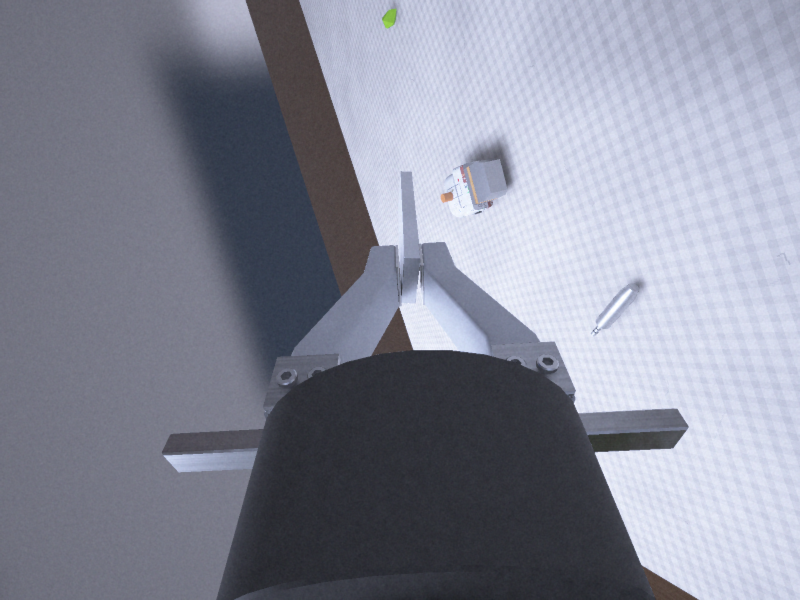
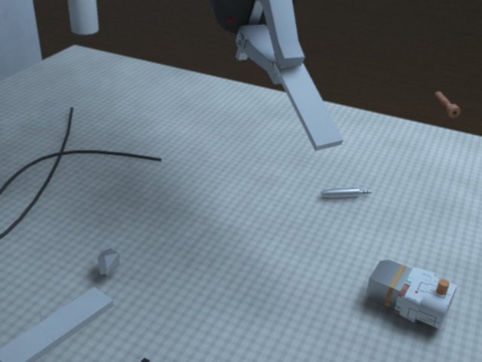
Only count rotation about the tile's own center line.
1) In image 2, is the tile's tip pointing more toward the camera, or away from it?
Toward
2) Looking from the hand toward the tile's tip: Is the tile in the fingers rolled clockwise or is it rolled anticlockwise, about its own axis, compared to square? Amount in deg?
Clockwise, 7 degrees
